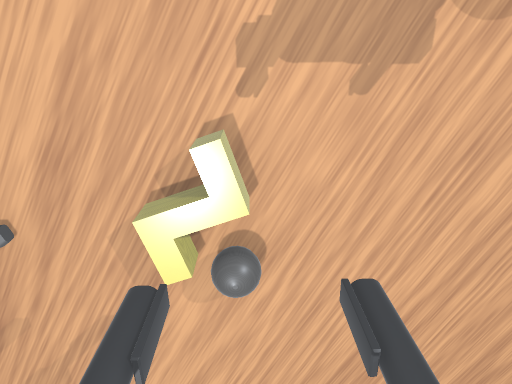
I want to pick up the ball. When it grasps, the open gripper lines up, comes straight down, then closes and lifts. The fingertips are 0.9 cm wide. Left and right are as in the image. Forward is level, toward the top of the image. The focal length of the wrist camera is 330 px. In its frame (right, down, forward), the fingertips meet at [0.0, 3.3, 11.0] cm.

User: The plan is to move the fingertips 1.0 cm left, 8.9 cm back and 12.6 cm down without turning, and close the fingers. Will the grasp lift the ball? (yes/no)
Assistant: yes

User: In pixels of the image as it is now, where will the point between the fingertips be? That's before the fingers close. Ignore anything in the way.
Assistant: [239, 281]

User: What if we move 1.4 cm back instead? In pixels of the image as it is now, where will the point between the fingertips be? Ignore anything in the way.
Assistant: [254, 326]

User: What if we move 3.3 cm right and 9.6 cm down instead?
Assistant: [306, 188]

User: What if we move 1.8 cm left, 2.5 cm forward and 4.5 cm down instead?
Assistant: [211, 178]

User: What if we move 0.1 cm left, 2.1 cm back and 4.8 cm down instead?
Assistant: [251, 264]

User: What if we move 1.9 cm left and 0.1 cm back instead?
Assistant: [197, 294]

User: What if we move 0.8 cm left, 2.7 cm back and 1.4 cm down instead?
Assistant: [234, 325]

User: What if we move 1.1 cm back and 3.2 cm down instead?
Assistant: [253, 265]

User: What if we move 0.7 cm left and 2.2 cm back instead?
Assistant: [234, 343]
